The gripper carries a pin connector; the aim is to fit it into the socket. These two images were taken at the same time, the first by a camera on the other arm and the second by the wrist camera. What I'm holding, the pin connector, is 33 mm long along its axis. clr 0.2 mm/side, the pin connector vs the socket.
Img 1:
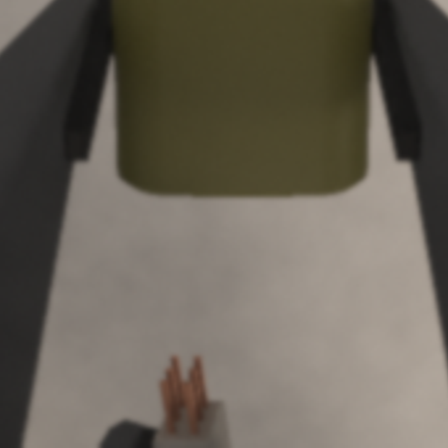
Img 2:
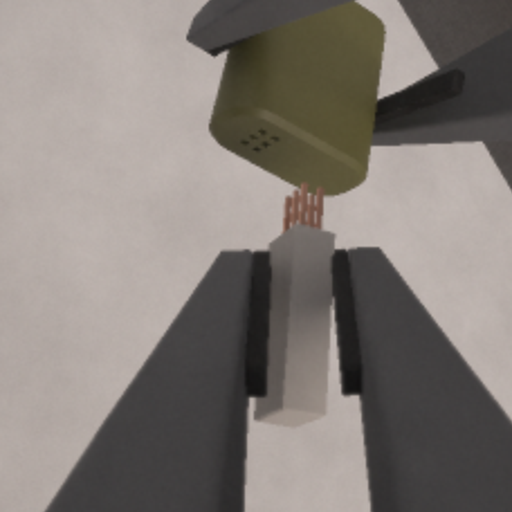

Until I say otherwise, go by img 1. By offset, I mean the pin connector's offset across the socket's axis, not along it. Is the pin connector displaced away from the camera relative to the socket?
No
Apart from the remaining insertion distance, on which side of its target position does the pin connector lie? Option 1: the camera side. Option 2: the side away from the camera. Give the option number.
1
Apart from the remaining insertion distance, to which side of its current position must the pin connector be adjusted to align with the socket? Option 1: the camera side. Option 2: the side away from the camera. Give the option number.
2
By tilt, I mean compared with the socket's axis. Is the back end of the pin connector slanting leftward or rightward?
It slants rightward.
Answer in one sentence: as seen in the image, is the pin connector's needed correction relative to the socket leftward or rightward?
Its needed correction is rightward.
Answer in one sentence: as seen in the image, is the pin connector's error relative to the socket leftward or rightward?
Its error is leftward.
